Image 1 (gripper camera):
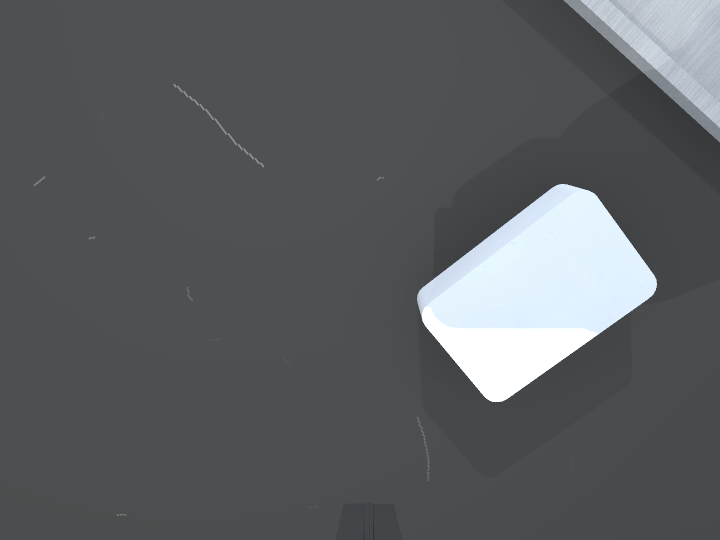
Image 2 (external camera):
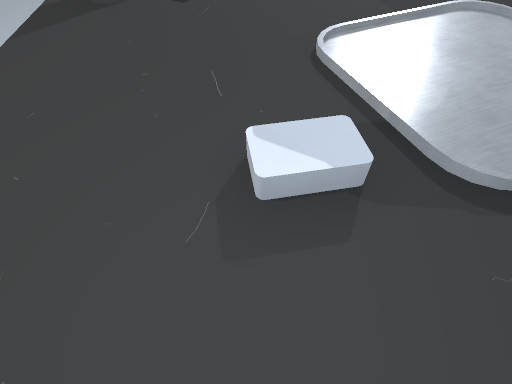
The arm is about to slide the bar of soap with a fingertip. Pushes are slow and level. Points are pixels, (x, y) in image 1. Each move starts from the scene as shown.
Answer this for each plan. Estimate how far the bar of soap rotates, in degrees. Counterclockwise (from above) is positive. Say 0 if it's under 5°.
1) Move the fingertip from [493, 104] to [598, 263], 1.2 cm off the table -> -36
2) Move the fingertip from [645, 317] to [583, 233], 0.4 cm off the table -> 35
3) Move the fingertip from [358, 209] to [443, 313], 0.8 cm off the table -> 18
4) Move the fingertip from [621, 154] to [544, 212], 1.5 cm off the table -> 14
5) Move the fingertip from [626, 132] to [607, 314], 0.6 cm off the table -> -31
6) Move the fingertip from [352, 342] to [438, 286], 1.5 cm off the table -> -9
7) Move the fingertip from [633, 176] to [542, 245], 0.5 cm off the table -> 14
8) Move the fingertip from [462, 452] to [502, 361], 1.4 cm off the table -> 0
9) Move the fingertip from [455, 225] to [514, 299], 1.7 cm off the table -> 10
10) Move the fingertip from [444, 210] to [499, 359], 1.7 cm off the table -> 46
